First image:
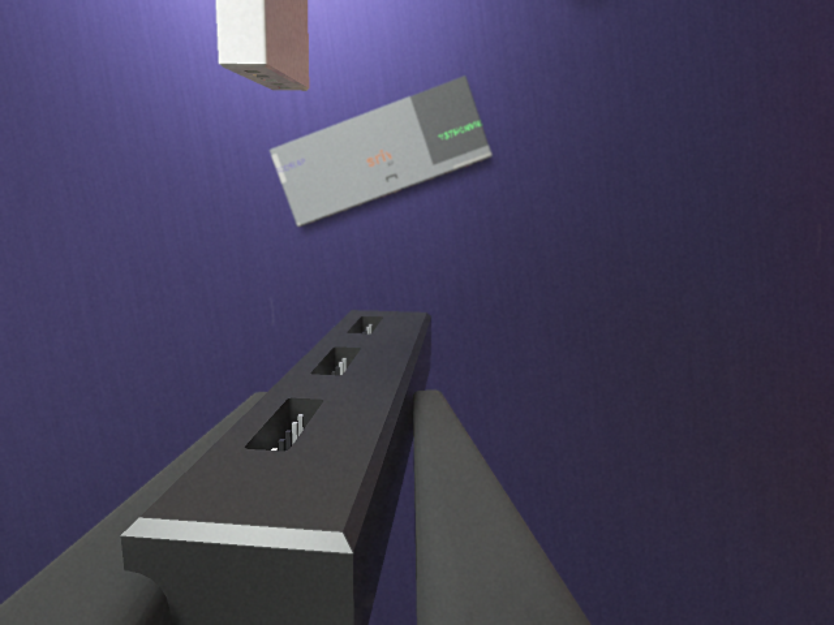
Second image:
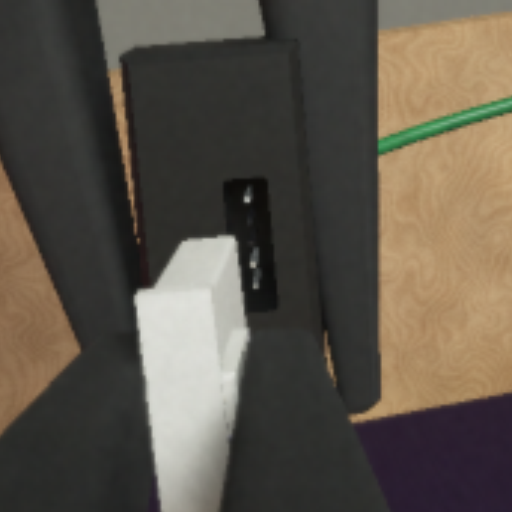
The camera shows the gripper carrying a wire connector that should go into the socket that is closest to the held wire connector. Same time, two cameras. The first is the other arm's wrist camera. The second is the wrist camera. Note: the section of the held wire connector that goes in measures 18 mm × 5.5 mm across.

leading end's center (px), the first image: (269, 80)
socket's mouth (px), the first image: (288, 421)
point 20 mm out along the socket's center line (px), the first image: (283, 286)
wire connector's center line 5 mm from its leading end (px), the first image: (268, 36)
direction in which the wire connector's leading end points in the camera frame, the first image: [-0.03, 0.97, 0.23]
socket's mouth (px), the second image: (250, 245)
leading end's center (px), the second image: (218, 326)
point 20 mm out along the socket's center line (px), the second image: (241, 285)
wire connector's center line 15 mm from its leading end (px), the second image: (200, 374)
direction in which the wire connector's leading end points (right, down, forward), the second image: [0.01, -0.10, 0.99]
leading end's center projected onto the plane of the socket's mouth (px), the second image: (246, 223)
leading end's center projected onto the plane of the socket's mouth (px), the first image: (283, 430)
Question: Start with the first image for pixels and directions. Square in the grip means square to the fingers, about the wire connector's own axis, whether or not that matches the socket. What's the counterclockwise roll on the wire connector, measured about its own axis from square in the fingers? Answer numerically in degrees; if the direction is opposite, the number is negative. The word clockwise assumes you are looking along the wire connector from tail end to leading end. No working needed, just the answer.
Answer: 5.0
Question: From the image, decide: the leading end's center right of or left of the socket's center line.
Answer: left
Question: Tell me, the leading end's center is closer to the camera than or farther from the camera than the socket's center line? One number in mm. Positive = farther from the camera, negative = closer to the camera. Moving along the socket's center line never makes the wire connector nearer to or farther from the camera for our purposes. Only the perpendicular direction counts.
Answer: -3.1
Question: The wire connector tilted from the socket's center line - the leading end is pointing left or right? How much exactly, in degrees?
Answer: 0.6° left
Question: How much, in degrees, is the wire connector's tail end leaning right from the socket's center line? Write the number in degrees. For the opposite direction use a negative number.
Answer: 0.6
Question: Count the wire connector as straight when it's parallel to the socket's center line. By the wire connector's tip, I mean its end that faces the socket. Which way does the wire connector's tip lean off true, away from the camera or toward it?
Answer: Away
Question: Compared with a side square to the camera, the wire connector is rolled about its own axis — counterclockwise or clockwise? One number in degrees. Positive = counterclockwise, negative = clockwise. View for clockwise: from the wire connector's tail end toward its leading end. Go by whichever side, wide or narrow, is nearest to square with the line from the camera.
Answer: -18.3
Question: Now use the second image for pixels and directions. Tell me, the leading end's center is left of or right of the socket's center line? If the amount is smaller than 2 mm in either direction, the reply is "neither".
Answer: neither
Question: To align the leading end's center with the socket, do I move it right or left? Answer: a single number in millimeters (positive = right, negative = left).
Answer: 0.6
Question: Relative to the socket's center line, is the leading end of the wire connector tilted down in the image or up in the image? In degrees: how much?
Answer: 1.3° down
